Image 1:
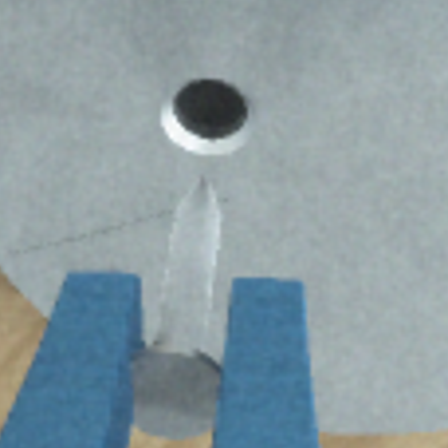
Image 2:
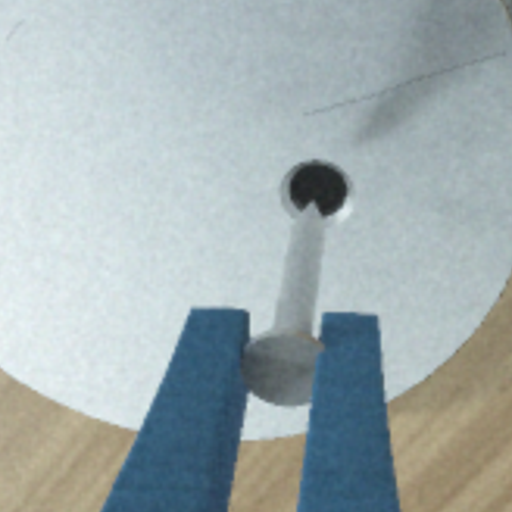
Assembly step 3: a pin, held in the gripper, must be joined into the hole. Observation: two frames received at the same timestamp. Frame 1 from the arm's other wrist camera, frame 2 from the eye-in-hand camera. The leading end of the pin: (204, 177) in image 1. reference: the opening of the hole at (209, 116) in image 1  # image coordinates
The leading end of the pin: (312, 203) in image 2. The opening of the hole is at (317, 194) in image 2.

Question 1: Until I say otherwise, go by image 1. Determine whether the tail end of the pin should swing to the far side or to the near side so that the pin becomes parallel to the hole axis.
Far side
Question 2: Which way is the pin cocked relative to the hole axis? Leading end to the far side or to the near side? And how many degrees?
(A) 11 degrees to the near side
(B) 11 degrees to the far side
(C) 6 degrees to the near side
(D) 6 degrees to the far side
D
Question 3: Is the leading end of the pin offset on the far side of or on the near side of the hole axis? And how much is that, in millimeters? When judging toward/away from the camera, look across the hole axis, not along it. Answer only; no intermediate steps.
2 mm to the far side
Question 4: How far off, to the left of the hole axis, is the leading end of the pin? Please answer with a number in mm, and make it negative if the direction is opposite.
0
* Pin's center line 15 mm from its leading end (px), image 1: (188, 281)
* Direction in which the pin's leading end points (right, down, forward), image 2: [0.03, -0.64, 0.77]
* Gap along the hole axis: 6 mm
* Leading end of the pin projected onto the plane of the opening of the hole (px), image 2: (317, 179)
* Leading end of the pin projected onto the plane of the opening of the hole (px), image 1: (209, 134)
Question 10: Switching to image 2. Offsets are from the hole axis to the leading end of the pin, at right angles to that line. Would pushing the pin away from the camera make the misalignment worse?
No
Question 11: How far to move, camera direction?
2 mm away from the camera.
